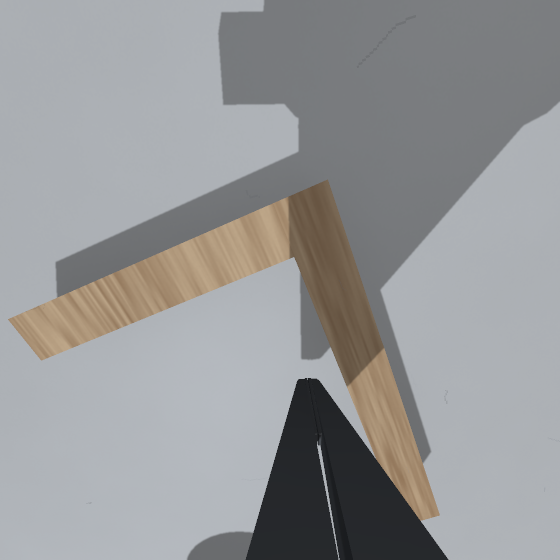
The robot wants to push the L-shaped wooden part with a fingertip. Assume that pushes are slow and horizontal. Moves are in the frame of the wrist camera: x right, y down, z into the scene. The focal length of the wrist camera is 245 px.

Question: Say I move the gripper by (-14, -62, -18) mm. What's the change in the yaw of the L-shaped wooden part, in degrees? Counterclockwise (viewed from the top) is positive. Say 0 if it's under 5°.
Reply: 0

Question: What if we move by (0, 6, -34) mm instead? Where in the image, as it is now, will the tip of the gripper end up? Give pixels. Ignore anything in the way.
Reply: (324, 472)

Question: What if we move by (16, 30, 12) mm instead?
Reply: (343, 443)
